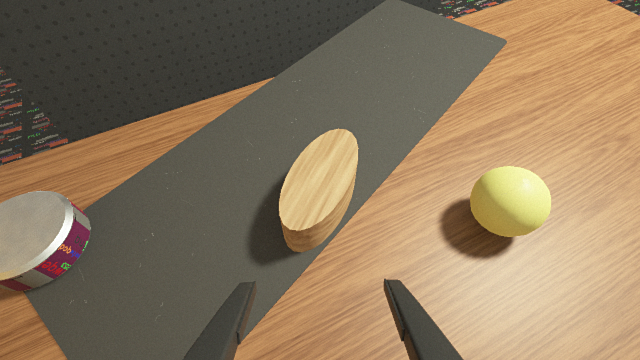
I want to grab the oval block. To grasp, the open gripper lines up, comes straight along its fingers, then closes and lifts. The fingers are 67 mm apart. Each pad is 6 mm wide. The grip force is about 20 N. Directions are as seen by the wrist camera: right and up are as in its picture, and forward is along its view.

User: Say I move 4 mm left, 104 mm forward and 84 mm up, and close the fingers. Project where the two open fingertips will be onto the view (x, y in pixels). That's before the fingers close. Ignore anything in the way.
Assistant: [275, 146] and [354, 144]

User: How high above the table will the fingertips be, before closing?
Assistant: 77 mm

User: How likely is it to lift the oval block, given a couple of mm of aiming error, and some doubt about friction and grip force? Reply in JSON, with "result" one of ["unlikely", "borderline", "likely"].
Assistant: {"result": "unlikely"}
